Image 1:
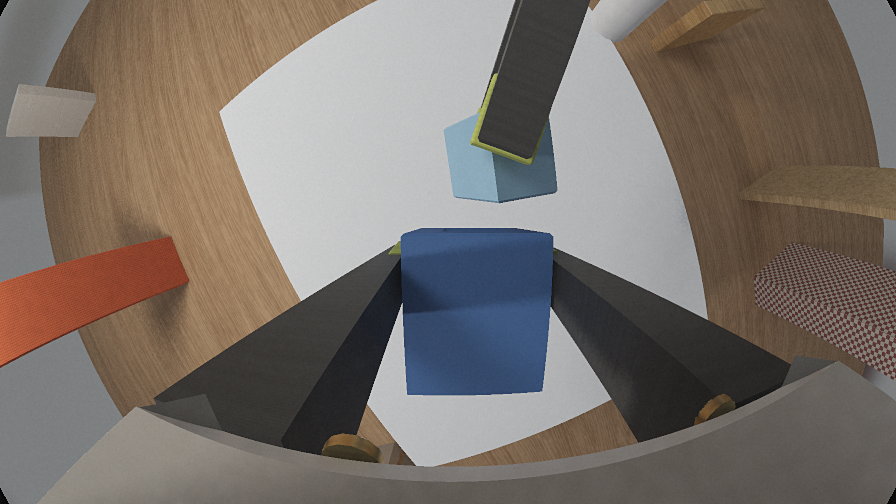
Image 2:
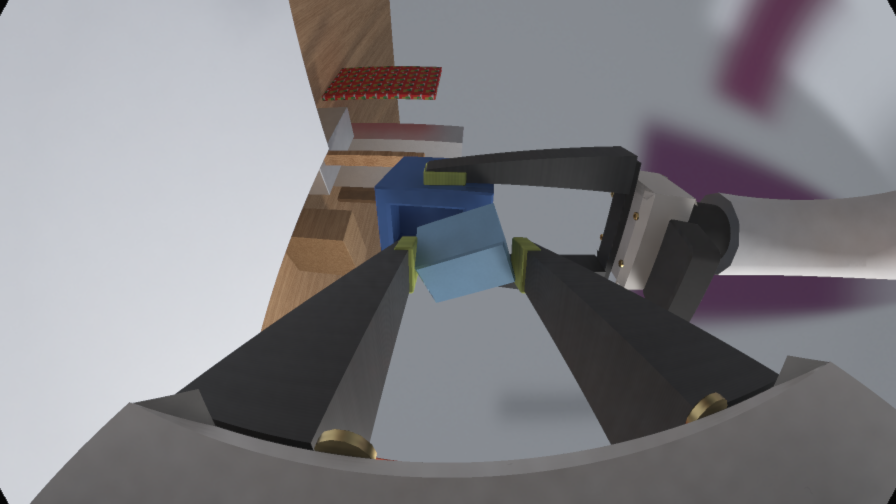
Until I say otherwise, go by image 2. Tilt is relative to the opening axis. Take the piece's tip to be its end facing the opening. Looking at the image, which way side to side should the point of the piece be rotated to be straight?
Right
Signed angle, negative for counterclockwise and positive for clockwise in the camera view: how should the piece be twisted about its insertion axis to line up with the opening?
20.7°
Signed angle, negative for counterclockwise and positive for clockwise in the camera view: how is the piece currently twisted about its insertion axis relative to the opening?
-20.7°
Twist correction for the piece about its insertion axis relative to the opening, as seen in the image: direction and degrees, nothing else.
clockwise 20.7°
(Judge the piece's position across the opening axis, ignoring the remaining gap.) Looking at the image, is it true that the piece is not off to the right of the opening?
No
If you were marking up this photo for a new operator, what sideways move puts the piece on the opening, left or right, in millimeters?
Left, 19 mm
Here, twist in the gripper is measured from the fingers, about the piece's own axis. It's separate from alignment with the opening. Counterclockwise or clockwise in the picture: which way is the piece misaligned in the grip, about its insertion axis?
counterclockwise
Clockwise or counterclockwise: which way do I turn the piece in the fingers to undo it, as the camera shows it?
clockwise
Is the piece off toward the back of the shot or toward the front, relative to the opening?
Toward the front
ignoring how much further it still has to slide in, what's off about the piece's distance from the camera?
it's too close
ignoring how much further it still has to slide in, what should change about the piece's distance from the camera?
make it farther
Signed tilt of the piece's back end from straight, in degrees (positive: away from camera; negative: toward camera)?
+5.3°
